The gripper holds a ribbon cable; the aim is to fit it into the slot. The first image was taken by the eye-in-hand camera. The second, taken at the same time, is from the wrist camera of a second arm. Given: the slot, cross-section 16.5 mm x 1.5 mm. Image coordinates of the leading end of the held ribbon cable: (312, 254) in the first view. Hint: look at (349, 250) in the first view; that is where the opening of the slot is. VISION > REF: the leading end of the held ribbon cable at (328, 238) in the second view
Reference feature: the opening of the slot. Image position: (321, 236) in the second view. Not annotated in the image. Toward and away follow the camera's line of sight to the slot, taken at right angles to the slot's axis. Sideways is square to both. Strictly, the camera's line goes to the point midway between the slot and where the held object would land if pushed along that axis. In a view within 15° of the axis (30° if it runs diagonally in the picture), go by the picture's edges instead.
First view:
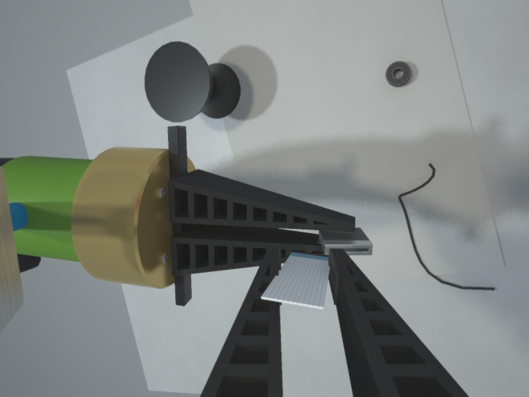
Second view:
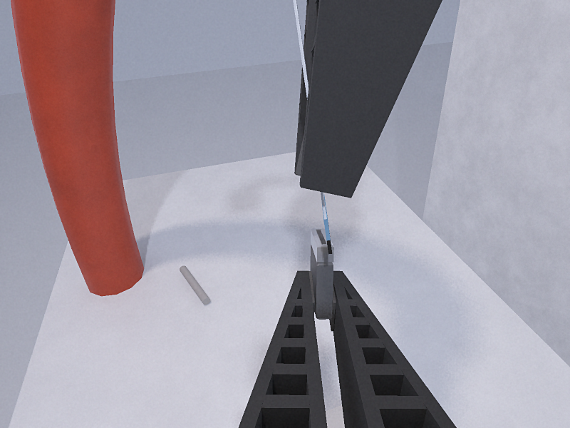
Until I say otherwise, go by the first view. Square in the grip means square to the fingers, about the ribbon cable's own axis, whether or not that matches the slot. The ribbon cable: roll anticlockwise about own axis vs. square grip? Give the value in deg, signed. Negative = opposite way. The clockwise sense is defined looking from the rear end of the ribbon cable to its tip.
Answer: -6
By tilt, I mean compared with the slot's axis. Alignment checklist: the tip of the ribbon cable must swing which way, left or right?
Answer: left
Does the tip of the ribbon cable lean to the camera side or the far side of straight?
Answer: It leans to the far side, by 14°.
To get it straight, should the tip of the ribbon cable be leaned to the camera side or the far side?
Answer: Lean it 14° to the camera side.
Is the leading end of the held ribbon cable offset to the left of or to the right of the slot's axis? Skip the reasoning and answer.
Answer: Left
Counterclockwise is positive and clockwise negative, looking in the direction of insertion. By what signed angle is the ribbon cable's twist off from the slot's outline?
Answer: -5°
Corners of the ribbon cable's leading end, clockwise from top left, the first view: (293, 250), (332, 255), (331, 257), (293, 252)
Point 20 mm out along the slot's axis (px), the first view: (360, 270)
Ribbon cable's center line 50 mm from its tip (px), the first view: (296, 291)
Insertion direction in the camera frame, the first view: [0.02, -0.23, 0.97]
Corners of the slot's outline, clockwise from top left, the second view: (316, 229), (320, 229), (327, 244), (322, 244)
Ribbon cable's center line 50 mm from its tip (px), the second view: (301, 43)
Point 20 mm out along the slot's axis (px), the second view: (322, 173)
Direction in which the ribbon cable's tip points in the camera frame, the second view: [0.17, 0.90, 0.41]
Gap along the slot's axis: 3.9 mm
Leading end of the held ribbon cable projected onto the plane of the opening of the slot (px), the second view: (328, 252)
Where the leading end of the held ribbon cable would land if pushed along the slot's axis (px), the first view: (311, 250)
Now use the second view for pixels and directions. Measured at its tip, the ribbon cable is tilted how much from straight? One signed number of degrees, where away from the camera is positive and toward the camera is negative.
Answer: +13°
